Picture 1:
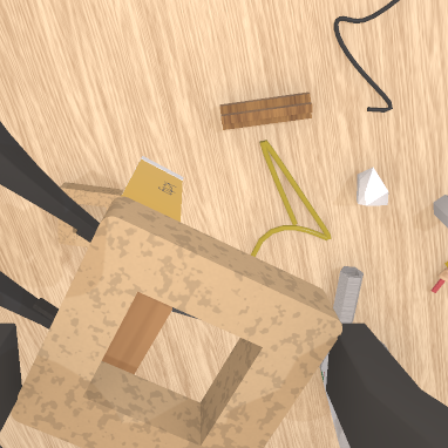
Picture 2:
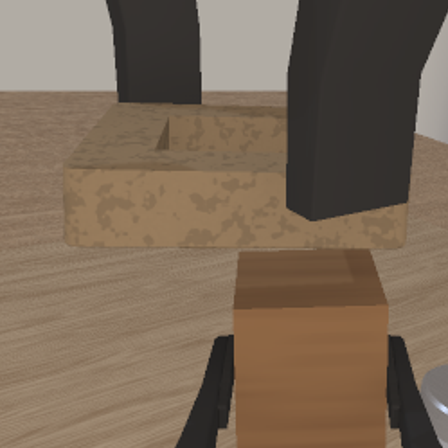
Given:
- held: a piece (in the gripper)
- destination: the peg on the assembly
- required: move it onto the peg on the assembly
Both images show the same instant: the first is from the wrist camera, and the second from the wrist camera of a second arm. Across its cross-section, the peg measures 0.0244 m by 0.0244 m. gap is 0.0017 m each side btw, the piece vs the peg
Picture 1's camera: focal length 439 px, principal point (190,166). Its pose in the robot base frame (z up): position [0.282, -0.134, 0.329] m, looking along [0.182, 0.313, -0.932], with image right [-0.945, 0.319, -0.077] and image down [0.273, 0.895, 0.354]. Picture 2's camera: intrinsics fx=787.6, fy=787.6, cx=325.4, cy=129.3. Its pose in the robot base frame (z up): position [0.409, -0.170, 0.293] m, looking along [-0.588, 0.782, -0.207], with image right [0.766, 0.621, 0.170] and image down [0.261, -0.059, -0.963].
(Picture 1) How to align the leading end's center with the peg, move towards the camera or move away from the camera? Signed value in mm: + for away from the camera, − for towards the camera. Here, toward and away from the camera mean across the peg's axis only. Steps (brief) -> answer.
Picture 1: leading end at (173,335), peg at (108,327)
Picture 2: leading end at (239,197), peg at (307,276)
Let g be the gap along the axis, d the offset away from picture 1's camera, and s the offset to the right in picture 1
s ≈ 16.2 mm
In picture 1 it looks -2.0 mm out along the axis: 0.55 g + 0.83 d - 0.1 s = -2.0
In picture 2 it looks 14.4 mm out along the axis: 0.92 g + 0.14 d + 0.37 s = 14.4
Solving: g = 10.2 mm, d = -7.2 mm
Final answer: 7.2
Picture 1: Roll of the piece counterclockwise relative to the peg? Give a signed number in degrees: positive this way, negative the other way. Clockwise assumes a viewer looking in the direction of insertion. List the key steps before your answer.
Across its leading end, its midline runs from (69,290) to (272,379)
Matched to the peg, that would run from (71,286) to (270,382)
So it's rolled about 2° counterclockwise
Final answer: 2
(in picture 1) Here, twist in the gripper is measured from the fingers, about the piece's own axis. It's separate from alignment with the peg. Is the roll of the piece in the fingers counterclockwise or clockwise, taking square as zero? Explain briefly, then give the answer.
Across its leading end, its midline runs from (69,290) to (272,379)
Square in the fingers, that would run from (61,334) to (286,336)
So it's rolled about 26° clockwise
Final answer: Clockwise
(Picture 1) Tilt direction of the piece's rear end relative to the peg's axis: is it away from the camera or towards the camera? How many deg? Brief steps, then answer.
Leading end at (173,335)
10 mm back along its center line: (171,365)
If it were straight, that would be at (172,363)
The difference has a component of 1.9 px away from the camera
At about 4.19 px/mm, that's 1.9 / 4.19 = 0.5 mm
Its rear end leans asin(0.5 / 10) = 3° that way, so its leading end points towards the camera
Final answer: Away, 3°
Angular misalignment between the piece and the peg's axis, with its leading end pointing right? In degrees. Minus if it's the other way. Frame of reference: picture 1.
1
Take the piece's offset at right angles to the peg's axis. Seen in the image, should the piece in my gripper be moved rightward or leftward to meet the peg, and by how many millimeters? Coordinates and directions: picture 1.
Leftward, 16.2 mm
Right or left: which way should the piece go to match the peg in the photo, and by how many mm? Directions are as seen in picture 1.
Left, 16.2 mm
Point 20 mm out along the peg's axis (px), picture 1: (91,380)
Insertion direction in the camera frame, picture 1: [0.00, -0.21, 0.98]
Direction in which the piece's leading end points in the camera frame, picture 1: [0.01, -0.25, 0.97]
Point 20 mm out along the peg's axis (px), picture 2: (307,163)
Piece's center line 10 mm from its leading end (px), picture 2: (240,144)
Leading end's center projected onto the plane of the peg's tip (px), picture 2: (240,249)
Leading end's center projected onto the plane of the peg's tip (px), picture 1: (175,312)
